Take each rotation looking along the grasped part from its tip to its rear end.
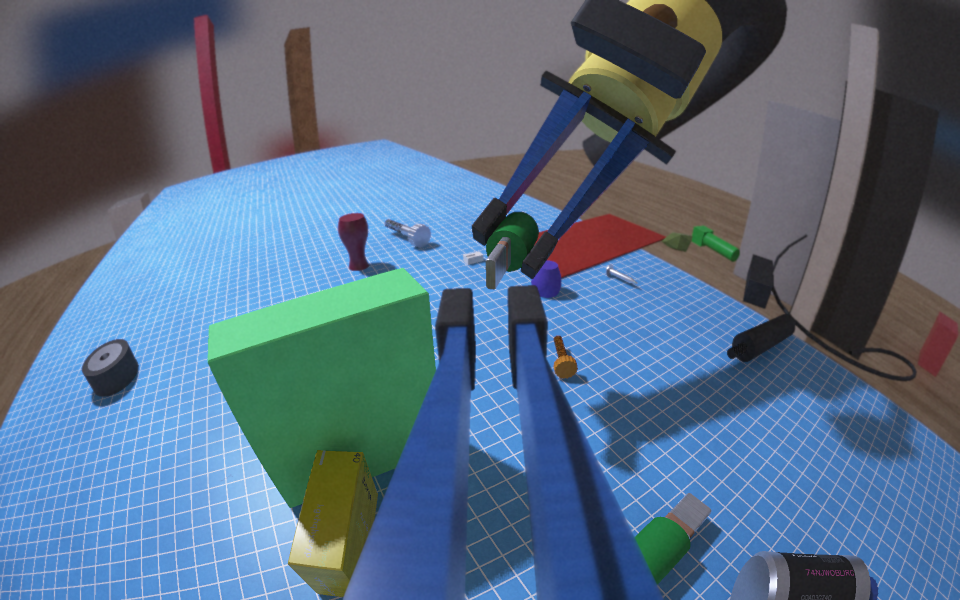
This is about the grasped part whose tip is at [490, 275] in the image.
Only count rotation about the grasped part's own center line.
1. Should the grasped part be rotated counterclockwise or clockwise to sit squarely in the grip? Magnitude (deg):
clockwise, 25.8°
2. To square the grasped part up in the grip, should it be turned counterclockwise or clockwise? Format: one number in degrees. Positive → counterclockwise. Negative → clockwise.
-25.8
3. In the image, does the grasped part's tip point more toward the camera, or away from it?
toward
